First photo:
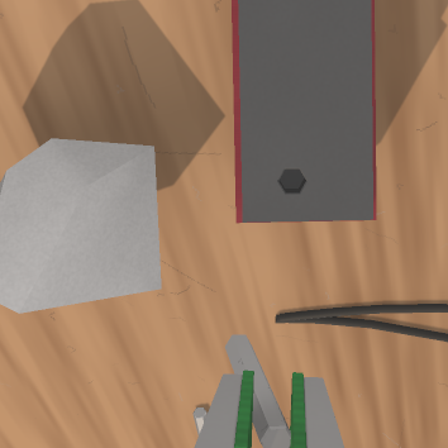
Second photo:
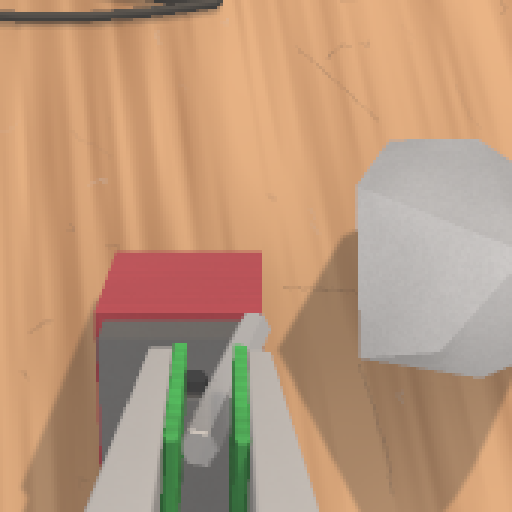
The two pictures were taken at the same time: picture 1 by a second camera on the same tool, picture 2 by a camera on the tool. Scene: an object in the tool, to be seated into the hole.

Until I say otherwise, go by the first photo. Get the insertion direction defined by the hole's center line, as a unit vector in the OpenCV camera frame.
[-0.02, -0.07, 1.00]

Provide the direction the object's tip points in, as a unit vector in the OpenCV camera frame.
[-0.19, -0.11, 0.98]

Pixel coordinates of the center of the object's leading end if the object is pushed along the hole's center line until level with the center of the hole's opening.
[241, 297]

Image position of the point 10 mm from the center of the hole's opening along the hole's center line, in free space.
[294, 189]

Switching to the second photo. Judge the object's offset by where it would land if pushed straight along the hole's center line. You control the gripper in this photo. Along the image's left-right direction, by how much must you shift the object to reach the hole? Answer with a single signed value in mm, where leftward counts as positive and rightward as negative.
+8.2 mm

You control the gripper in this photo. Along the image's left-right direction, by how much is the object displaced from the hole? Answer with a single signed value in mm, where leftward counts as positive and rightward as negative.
-8.2 mm

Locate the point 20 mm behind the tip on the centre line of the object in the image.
[223, 392]

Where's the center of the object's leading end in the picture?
[254, 326]

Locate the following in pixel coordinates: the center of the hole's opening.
[194, 384]

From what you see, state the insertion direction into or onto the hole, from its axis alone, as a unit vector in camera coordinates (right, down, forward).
[0.04, -0.16, 0.99]

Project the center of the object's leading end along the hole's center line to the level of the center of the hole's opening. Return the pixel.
[255, 251]

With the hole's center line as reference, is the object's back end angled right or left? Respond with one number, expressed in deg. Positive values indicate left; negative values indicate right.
10

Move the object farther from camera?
Yes

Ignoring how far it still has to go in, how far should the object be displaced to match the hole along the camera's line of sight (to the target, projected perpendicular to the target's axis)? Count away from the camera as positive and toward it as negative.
+23.3 mm

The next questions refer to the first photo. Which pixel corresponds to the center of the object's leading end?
[238, 345]

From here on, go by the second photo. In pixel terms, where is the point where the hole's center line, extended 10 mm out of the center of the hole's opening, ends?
[190, 416]

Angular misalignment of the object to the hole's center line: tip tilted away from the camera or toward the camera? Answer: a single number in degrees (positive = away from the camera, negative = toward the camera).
1

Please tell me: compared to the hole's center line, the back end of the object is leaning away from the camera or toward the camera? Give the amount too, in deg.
1° toward

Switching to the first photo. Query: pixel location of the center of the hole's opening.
[292, 181]

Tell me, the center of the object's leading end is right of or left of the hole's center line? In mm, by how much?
9.8 mm left

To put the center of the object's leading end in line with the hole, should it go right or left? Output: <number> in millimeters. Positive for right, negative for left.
9.8

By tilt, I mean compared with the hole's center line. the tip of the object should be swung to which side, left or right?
right

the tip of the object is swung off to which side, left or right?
left
